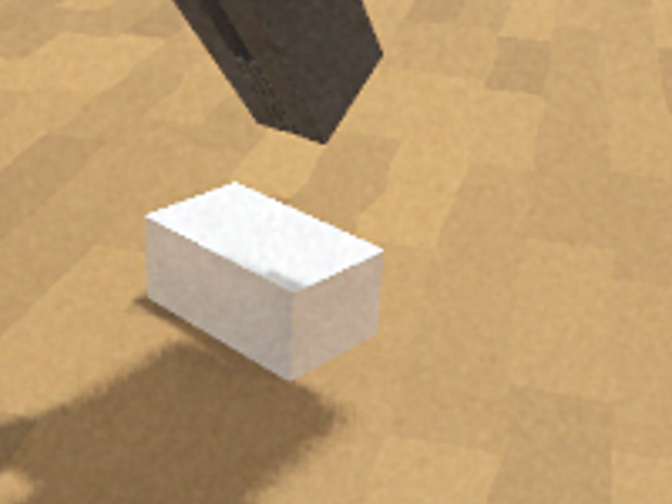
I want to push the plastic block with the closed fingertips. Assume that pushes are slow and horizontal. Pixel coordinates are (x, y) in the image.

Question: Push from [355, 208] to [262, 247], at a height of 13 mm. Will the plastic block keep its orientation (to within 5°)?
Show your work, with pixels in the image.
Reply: In the image, it goes mostly left.
The center of mass is at [260, 274]. Projected to the push's height, it's at [260, 269].
The push's line passes above the center of mass.
Pushing left, above the center of mass, turns it counterclockwise.
Answer: No
